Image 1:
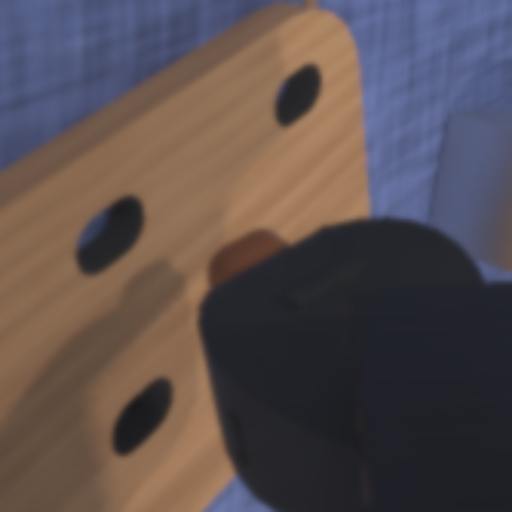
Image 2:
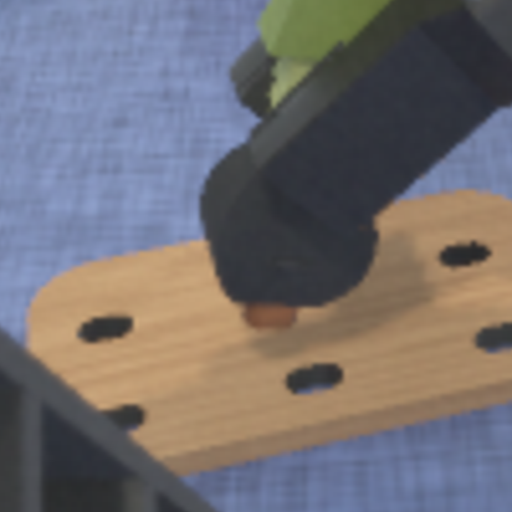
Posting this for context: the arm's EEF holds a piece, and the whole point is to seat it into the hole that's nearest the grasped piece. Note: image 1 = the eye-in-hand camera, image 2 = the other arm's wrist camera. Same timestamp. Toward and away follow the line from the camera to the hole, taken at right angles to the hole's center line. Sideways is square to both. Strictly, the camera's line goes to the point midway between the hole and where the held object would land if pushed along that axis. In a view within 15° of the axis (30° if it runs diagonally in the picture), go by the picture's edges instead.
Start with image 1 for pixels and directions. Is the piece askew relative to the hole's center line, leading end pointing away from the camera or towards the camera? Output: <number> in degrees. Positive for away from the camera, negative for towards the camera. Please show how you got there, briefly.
If it were straight, the piece would be seen about 57° from end-on
It's seen about 44° from end-on
Its back end leans 57 - 44 = 13° towards the camera, so its leading end points away from the camera
So: 13
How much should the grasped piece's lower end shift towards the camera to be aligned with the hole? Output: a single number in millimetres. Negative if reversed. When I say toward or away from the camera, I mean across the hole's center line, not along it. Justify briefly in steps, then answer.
Image 1: leading end at [242, 260], hole at [111, 235]
Image 2: leading end at [268, 319], hole at [313, 378]
Let g be the gap along the axis, d the offset away from image 1's camera, and s the offset downward in image 1
s ≈ -3.6 mm
In image 1 it looks 15.1 mm out along the axis: 0.77 g + 0.64 d + 0.01 s = 15.1
In image 2 it looks -6.3 mm across the axis (right is positive): -0.72 d + 0.7 s = -6.3
Solving: g = 15.3 mm, d = 5.2 mm
So: 5.2
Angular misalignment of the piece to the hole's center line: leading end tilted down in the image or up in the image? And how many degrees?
up, 13°
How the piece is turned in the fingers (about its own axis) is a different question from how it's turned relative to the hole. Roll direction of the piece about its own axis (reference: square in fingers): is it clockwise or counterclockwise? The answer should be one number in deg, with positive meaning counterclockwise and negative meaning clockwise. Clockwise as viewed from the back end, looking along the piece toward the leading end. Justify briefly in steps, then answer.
Across its leading end, its midline runs from [207, 278] to [275, 241]
Square in the fingers, that would run from [207, 277] to [275, 243]
So it's rolled about 3° counterclockwise
So: 3
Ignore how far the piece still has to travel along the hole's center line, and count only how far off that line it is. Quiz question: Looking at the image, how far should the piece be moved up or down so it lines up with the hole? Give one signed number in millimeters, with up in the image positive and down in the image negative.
-3.6 mm
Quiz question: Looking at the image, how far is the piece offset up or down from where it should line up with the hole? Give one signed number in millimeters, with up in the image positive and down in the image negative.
+3.6 mm
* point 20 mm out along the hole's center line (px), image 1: [237, 294]
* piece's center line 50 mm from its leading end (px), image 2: [320, 73]
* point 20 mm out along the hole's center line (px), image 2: [299, 297]
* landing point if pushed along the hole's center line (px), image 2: [281, 380]
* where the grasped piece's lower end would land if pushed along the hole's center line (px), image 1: [148, 218]
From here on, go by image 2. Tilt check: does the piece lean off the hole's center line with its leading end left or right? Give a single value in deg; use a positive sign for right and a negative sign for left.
-19
